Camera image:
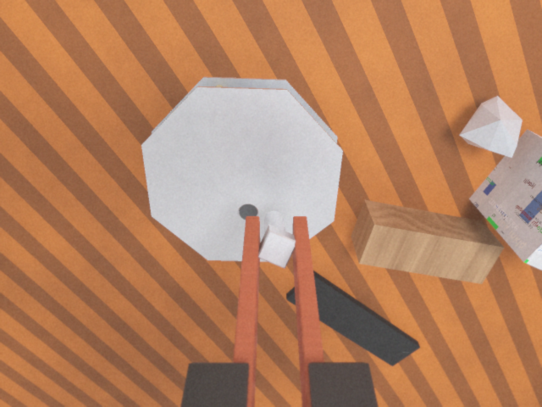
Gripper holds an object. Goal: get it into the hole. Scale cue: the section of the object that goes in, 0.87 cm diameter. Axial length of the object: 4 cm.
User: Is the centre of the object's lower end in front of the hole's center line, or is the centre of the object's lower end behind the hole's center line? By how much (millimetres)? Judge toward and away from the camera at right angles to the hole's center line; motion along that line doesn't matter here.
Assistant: 7.4 mm in front

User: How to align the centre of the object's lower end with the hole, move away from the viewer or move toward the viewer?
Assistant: away

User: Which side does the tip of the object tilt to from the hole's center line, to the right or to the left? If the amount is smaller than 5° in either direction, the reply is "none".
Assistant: none

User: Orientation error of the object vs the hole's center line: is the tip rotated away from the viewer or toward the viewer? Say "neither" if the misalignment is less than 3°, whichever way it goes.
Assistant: away

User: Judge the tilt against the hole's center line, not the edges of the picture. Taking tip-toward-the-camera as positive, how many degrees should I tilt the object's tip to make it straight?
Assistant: 16.8 degrees

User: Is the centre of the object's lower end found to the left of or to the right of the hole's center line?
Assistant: right

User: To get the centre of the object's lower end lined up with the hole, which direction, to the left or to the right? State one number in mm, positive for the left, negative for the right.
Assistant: 12.5

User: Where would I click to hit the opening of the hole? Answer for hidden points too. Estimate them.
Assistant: [248, 213]

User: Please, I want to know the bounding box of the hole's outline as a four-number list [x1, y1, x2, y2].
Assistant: [238, 204, 257, 221]

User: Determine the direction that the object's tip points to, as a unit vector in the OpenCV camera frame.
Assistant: [-0.03, -0.23, 0.97]

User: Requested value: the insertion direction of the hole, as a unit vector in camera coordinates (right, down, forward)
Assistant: [0.00, -0.50, 0.86]

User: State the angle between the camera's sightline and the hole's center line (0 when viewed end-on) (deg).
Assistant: 31.7

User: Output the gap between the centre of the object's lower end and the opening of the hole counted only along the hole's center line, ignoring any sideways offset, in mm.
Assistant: 17.1

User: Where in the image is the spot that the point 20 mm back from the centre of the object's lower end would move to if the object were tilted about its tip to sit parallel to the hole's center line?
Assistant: [273, 245]

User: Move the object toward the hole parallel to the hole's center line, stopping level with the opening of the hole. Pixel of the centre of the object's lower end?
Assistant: [273, 201]

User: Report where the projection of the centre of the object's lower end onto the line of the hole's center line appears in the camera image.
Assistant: [246, 232]
